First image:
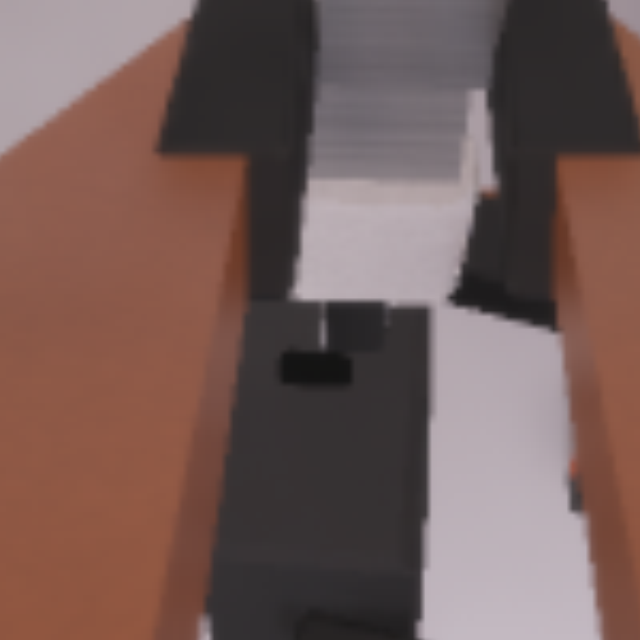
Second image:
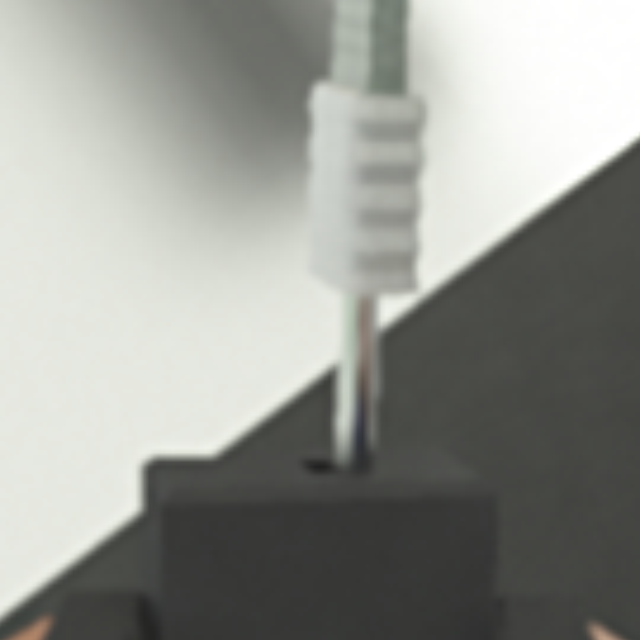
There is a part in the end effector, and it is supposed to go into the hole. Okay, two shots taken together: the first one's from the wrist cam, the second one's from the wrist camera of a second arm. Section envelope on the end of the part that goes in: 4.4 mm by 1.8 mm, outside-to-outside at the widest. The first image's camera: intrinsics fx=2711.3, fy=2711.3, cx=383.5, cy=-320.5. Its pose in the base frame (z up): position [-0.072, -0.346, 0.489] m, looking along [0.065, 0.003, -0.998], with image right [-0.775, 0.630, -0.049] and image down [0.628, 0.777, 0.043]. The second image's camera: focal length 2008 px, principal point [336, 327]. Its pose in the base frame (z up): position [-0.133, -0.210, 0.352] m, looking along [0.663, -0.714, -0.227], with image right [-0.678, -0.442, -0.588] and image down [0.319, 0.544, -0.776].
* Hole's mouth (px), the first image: [316, 369]
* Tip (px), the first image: [352, 338]
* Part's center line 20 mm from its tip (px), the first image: [371, 215]
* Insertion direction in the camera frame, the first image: [0.00, 0.58, 0.82]
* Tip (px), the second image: [354, 467]
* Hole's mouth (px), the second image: [319, 466]
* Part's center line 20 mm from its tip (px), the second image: [364, 202]
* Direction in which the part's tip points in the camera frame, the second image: [-0.03, 0.98, 0.20]
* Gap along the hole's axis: 0.3 mm
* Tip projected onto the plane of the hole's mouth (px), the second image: [354, 471]
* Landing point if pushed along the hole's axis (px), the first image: [352, 340]

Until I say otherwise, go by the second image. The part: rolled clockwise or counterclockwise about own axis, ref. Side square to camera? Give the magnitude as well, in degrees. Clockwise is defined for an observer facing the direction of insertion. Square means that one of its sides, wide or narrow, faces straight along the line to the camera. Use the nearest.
Hard to tell from this view: somewhere between 5 deg clockwise and 33 deg counterclockwise. I'd look again from closer, or from another side.

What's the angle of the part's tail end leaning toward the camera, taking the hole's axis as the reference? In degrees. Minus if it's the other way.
4

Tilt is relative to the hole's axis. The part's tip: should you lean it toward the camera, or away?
toward

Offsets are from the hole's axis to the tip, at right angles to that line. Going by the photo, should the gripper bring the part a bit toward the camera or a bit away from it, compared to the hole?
A bit away from the camera, 1.8 mm.

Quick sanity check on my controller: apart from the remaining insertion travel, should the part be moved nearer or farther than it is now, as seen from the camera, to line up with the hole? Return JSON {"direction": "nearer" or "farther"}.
{"direction": "farther"}
